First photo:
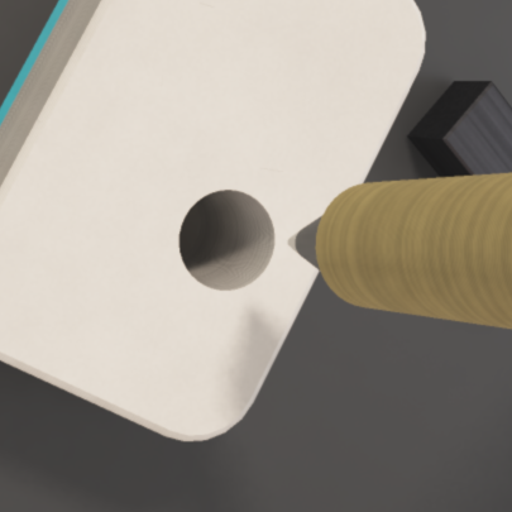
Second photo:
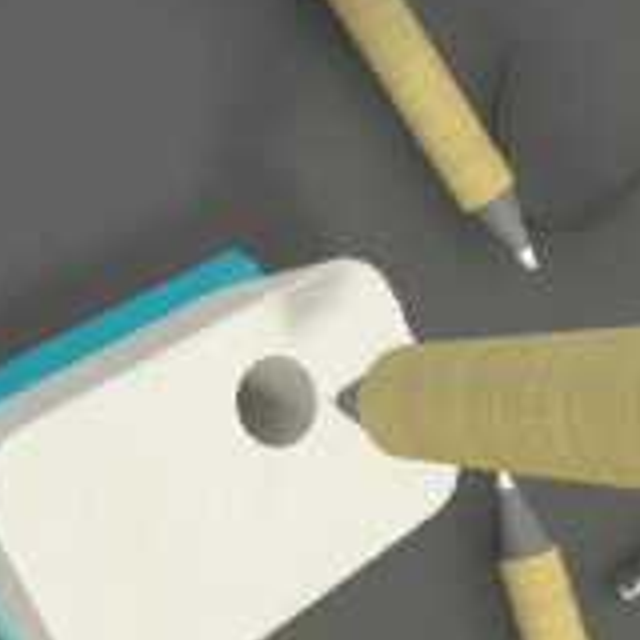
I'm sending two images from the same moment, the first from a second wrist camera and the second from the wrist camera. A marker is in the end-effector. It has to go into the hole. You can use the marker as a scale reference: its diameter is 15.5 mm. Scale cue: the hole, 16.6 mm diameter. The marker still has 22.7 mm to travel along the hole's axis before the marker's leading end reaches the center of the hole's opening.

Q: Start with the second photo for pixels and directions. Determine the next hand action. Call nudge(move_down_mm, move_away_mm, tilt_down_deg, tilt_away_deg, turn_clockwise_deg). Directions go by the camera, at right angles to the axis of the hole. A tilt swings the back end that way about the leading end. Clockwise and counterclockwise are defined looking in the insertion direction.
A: nudge(0.0, 2.7, -1, 5, 0)
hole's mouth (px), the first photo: (227, 240)
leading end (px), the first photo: (292, 242)
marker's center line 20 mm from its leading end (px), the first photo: (360, 244)
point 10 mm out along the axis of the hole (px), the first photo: (248, 245)
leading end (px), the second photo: (332, 400)
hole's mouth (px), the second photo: (277, 401)
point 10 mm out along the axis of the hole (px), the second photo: (306, 400)
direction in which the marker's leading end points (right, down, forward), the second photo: [-0.40, 0.00, 0.92]
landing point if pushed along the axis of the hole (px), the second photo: (264, 401)
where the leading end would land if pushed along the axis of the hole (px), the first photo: (240, 230)

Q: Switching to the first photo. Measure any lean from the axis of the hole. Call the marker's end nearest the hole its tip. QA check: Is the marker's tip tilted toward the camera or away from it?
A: The tip is tilted 3° toward the camera.

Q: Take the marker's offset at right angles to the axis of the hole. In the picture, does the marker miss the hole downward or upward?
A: It misses upward in the picture.

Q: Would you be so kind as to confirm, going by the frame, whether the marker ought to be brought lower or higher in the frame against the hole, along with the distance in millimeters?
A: Lower, 2.0 mm
